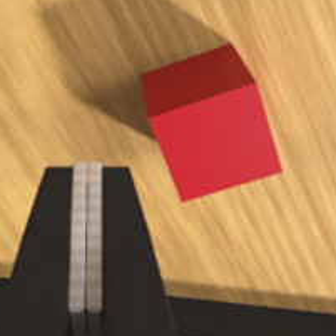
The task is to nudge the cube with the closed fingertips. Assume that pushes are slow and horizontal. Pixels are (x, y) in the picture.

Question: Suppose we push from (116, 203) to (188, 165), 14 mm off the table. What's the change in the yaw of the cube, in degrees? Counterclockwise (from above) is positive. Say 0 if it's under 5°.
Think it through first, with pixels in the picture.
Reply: In the picture, it goes mostly right.
The center of mass is at (207, 120).
The push's line passes below the center of mass.
Pushing right, below the center of mass, turns it counterclockwise.
Answer: 24
